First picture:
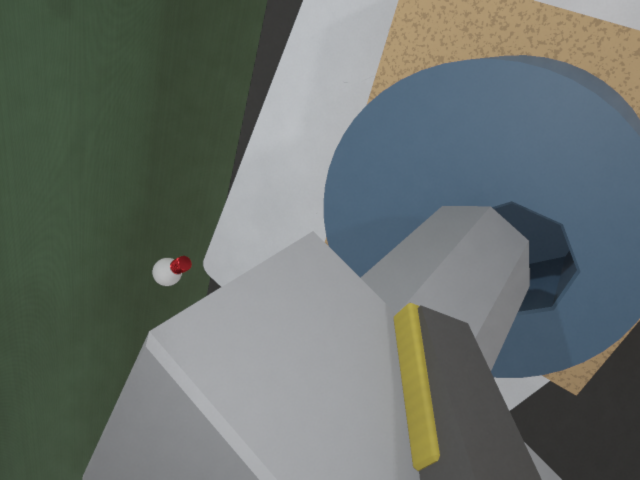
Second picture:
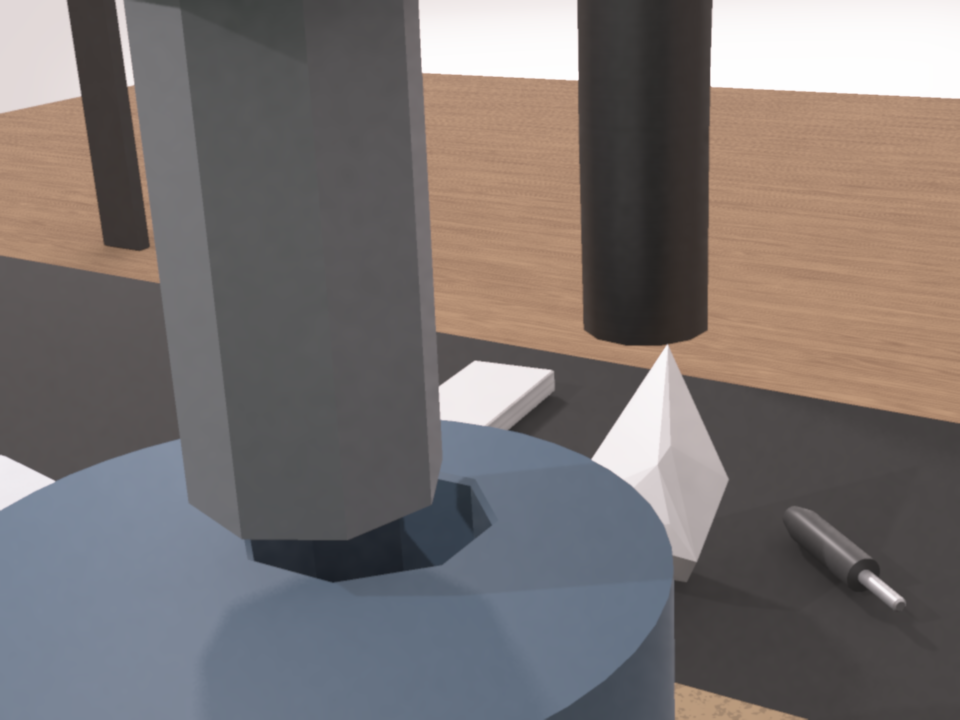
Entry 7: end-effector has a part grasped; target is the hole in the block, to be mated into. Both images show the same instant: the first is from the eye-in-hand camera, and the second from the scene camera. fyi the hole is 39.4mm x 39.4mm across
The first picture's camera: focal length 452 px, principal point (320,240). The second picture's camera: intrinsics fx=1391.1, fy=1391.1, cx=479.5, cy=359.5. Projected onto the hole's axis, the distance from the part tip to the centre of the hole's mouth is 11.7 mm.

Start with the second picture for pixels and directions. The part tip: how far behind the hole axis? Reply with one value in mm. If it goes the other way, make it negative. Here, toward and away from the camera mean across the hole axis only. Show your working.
The second picture: tip at (318,480), hole at (367,517)
The first picture: tip at (469,259), hole at (507,262)
Let g be the gap along the axis, d the offset away from the second picture's camera, and s the offset to the right in the second picture
s ≈ -7.2 mm
In the second picture it looks 6.5 mm out along the axis: 0.9 g + 0.44 d + 0.01 s = 6.5
In the first picture it looks -11.4 mm across the axis (right is positive): 0.8 d + 0.61 s = -11.4
Solving: g = 11.6 mm, d = -8.8 mm
Answer: -8.8
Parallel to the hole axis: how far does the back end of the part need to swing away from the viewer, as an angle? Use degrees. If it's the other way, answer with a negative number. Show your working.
If it were straight, the part would be seen about 66° from end-on
It's seen about 64° from end-on
Its back end leans 66 - 64 = 2° toward the viewer, so its tip points away from the viewer
Answer: 2
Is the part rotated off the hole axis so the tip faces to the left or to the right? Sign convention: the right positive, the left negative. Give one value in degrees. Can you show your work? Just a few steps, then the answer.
Tip at (318,480)
50 mm back along its center line: (291,173)
If it were straight, that would be at (286,171)
The difference has a component of 4.6 px to the right
At about 6.89 px/mm, that's 4.6 / 6.89 = 0.7 mm
Its back end leans asin(0.7 / 50) = 1° that way, so its tip points to the left
Answer: -1
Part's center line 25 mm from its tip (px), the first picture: (444,291)
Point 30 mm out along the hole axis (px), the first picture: (488,299)
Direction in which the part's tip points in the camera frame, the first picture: [0.55, -0.36, 0.76]
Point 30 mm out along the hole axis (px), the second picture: (351,349)
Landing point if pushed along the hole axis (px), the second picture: (325,546)
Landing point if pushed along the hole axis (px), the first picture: (477,247)
